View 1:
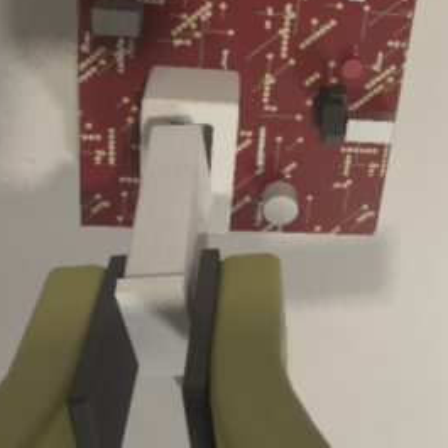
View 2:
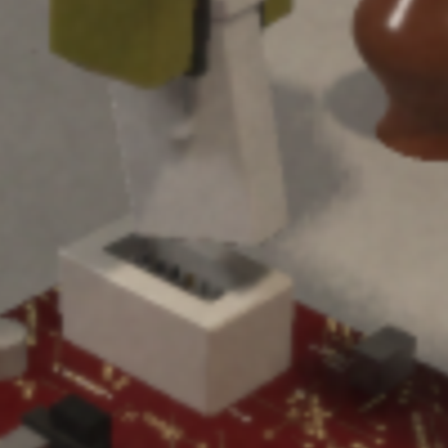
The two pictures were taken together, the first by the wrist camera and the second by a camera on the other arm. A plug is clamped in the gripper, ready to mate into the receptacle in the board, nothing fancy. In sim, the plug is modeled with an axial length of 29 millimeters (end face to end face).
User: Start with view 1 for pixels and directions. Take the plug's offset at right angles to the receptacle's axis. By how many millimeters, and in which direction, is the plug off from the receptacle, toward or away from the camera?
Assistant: 5.5 mm toward the camera

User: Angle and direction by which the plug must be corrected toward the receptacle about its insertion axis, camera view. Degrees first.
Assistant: 9.2° clockwise

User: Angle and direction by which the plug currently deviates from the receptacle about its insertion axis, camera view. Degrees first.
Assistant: 9.2° counterclockwise

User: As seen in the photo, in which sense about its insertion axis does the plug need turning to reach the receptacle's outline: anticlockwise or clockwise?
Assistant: clockwise

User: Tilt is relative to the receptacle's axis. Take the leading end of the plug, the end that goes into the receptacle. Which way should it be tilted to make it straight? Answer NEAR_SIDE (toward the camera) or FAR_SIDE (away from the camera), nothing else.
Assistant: FAR_SIDE

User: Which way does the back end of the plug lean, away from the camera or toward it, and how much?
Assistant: Away from the camera, 14.4 degrees.

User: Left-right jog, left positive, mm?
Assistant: -0.6 mm
